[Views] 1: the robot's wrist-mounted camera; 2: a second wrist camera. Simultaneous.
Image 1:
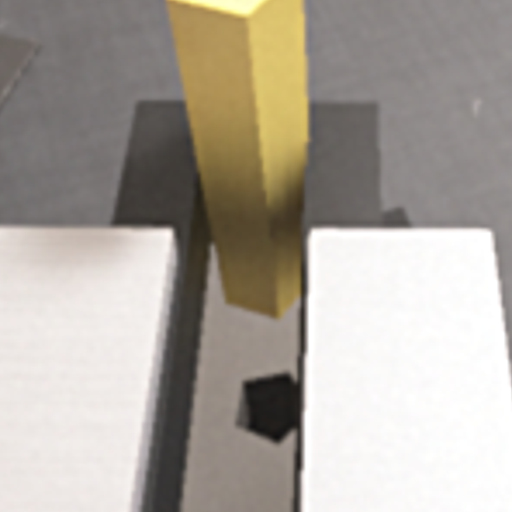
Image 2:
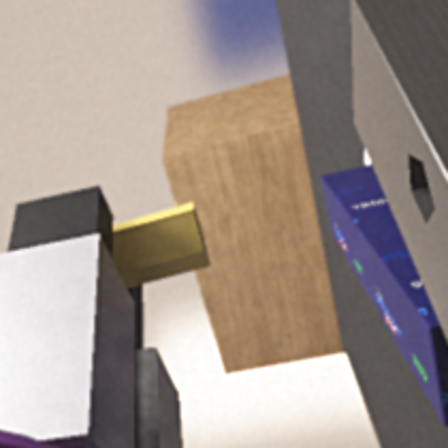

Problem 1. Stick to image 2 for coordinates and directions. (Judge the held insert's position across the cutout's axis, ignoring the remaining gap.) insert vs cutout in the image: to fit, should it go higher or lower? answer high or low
low

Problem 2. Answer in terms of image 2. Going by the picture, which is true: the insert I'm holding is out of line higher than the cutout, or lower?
higher

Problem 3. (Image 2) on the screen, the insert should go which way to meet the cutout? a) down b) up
a

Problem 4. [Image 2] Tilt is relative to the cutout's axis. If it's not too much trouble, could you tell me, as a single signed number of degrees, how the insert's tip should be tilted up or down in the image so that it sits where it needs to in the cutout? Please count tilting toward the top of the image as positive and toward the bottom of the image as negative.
-3°

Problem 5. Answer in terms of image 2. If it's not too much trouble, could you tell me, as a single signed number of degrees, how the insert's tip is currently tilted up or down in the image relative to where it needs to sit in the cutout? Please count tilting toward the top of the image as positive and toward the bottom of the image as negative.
+3°
